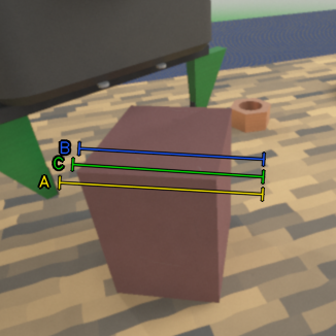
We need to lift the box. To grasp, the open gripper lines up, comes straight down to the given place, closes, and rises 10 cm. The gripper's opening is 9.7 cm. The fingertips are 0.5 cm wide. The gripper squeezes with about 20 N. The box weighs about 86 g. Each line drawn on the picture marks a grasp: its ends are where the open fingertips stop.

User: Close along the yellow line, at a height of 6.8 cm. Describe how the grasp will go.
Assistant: It's held firmly, and lifts cleanly.
